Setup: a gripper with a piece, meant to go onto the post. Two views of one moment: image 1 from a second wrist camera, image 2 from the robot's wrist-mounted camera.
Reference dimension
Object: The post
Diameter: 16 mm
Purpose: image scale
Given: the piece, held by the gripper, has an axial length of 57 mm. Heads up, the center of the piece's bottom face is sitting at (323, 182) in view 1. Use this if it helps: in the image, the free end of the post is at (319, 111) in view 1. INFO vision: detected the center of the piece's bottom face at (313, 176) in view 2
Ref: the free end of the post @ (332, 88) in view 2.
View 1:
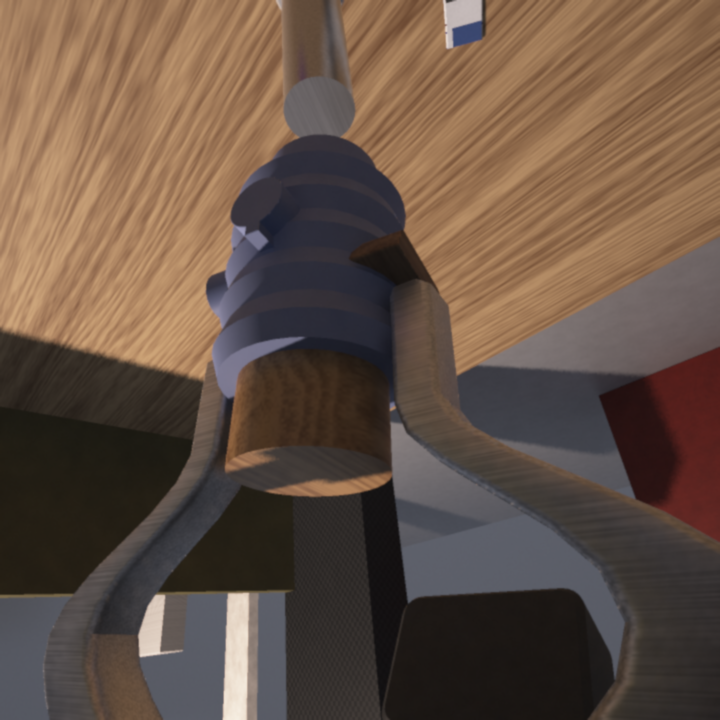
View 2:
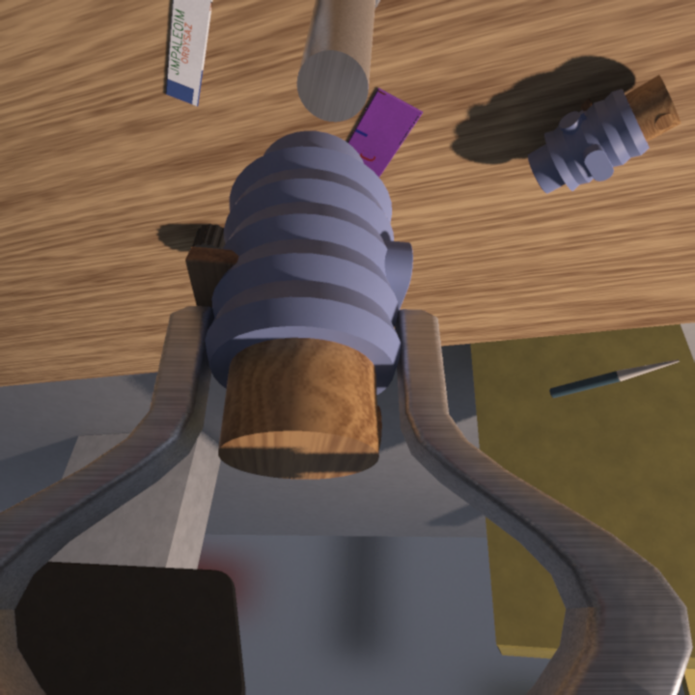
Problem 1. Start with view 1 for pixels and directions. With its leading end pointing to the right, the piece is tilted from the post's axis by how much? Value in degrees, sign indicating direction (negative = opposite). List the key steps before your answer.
Leading end at (323, 182)
50 mm back along its center line: (312, 426)
If it were straight, that would be at (342, 425)
The difference has a component of 30.6 px to the left
At about 7.09 px/mm, that's 30.6 / 7.09 = 4.3 mm
Its tail end leans asin(4.3 / 50) = 5° that way, so its leading end points to the right
Final answer: 5
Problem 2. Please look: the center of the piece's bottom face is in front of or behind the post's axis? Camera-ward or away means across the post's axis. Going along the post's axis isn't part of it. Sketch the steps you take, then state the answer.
View 1: leading end at (323, 182), post at (319, 111)
View 2: leading end at (313, 176), post at (332, 88)
Let g be the gap along the axis, d the offset away from view 1's camera, and s the offset to the right in view 1
s ≈ -0.3 mm
In view 1 it looks 12.1 mm out along the axis: 0.56 g + 0.83 d = 12.1
In view 2 it looks 16.0 mm out along the axis: 0.49 g - 0.8 d - 0.35 s = 16.0
Solving: g = 26.8 mm, d = -3.5 mm
Final answer: in front
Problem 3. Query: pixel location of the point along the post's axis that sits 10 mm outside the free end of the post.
(321, 140)
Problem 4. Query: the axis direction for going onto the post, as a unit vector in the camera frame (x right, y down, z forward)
[-0.09, -0.87, 0.49]
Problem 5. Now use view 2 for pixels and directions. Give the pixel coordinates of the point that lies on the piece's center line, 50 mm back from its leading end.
(301, 412)
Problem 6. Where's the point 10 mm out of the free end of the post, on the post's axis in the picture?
(328, 114)
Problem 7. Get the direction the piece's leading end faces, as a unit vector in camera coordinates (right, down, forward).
[0.00, -0.87, 0.50]
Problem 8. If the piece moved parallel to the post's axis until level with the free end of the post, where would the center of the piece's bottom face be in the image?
(325, 101)
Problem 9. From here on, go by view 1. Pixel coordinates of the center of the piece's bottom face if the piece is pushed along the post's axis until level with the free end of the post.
(317, 97)
